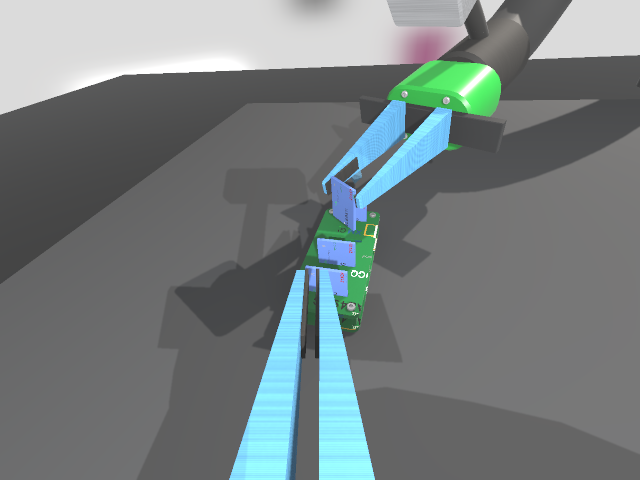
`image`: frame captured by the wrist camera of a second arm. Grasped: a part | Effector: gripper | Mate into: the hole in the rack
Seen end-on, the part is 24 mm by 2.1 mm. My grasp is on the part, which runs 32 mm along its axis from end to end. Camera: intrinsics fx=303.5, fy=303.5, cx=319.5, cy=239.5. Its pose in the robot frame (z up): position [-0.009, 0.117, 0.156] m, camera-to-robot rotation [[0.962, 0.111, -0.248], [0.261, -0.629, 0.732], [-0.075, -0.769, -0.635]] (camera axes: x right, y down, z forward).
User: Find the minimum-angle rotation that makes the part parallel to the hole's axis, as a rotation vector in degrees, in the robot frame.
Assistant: [-1, 0, 0]
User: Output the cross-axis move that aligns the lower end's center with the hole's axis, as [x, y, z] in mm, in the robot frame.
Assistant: [1.3, -5.6, 0.0]
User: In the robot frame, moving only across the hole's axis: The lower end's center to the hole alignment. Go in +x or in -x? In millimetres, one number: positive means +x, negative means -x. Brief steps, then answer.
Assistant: Move right ≈ 0.0 mm, along [0.98, 0.22, 0.00]
Move away from the camera ≈ -5.7 mm, along [-0.22, 0.98, 0.00]
x: 0.0 × 0.98 + -5.7 × -0.22 = 1.3 mm
Answer: 1.3
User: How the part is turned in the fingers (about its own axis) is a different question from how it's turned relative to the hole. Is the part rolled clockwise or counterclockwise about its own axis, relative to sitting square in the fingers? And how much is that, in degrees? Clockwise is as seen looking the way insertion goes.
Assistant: clockwise, 13°
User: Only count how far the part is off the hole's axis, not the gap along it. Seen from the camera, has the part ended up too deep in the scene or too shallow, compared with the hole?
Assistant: Too deep
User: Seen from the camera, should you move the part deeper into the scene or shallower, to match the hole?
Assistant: Shallower
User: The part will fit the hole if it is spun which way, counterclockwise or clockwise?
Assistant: counterclockwise
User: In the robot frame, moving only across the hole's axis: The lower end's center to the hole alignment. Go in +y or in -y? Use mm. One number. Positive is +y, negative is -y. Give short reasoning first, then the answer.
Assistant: Move right ≈ 0.0 mm, along [0.98, 0.22, 0.00]
Move away from the camera ≈ -5.7 mm, along [-0.22, 0.98, 0.00]
y: 0.0 × 0.22 + -5.7 × 0.98 = -5.6 mm
Answer: -5.6
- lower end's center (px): (344, 222)
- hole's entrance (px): (344, 239)
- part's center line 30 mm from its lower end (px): (342, 185)
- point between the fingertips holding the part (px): (340, 195)
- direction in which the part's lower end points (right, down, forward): [0.08, 0.76, 0.65]
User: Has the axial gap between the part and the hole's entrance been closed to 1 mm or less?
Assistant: no
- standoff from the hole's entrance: 10.9 mm
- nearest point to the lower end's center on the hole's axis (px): (344, 227)
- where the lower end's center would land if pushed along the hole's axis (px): (344, 234)
